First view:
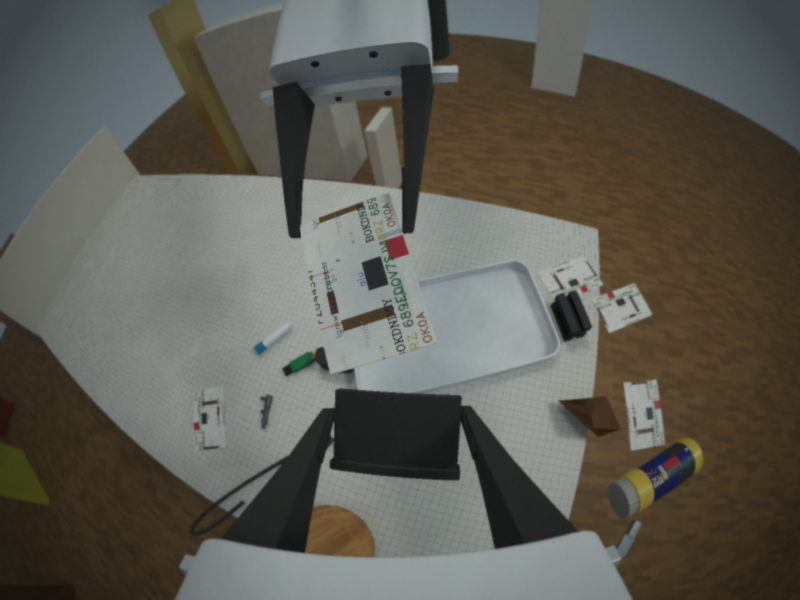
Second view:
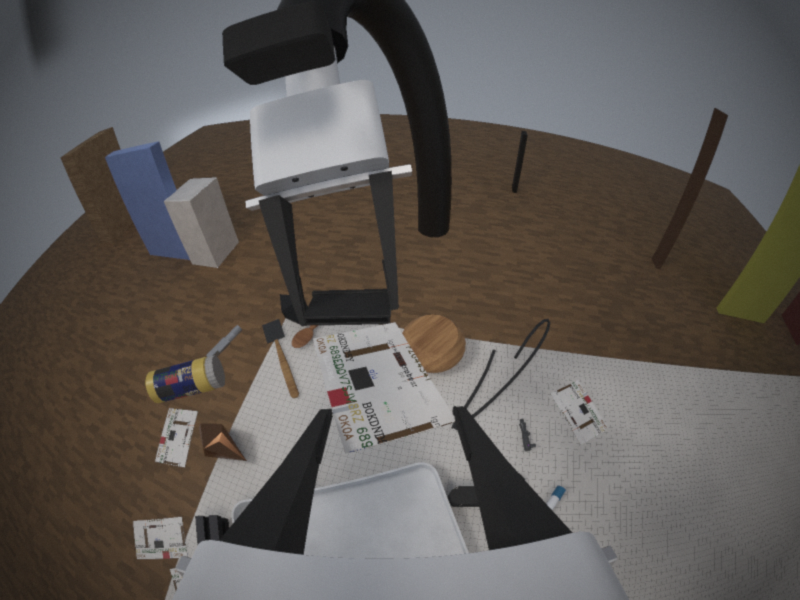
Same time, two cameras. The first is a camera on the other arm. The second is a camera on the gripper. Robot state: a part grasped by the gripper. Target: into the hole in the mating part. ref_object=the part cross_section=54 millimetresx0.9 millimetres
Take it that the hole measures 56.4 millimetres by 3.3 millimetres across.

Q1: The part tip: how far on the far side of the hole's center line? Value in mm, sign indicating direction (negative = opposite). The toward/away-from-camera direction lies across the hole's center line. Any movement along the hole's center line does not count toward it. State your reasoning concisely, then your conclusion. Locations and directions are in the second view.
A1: The second view: tip at (354, 330), hole at (346, 320)
The first view: tip at (382, 359), hole at (397, 393)
Let g be the gap along the axis, d the offset away from the second view's camera, and s the offset to the right in the second view
s ≈ 7.0 mm
In the second view it looks 4.8 mm out along the axis: 0.51 g + 0.86 d - 0.03 s = 4.8
In the first view it looks 15.6 mm out along the axis: 0.99 g + 0.12 d + 0.05 s = 15.6
Solving: g = 15.8 mm, d = -3.6 mm
Final answer: -3.6
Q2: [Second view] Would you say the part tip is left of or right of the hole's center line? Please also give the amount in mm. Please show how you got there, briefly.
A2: Tip at (354, 330), hole at (346, 320)
Gap along the axis ≈ 15.8 mm
Pushed straight in, it lands at (357, 318)
Its miss has a component of 10.3 px right
Scale that way ≈ 1.48 px/mm
Offset = 10.3 / 1.48 = 7.0 mm
Final answer: Right, 7.0 mm
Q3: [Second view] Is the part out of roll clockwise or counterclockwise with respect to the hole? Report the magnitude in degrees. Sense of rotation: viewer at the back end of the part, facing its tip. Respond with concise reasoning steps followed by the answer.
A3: Across its tip, its midline runs from (315, 338) to (393, 323)
Matched to the hole, that would run from (315, 339) to (393, 322)
So it's rolled about 1° clockwise
Final answer: Clockwise, 1°
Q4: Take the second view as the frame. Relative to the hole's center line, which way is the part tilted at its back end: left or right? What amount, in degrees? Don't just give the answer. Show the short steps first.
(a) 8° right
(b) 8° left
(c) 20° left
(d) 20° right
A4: Tip at (354, 330)
50 mm back along its center line: (378, 384)
If it were straight, that would be at (345, 381)
The difference has a component of 33.5 px right
At about 1.94 px/mm, that's 33.5 / 1.94 = 17.3 mm
Its back end leans asin(17.3 / 50) = 20° that way, so its tip points left
Final answer: d
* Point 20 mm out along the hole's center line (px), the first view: (399, 351)
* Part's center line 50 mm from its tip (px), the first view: (357, 265)
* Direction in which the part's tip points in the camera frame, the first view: [0.27, 0.92, -0.29]
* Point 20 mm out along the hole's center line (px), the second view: (342, 336)
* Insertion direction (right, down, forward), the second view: [-0.02, -0.43, 0.90]
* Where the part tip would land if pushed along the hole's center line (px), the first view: (381, 392)
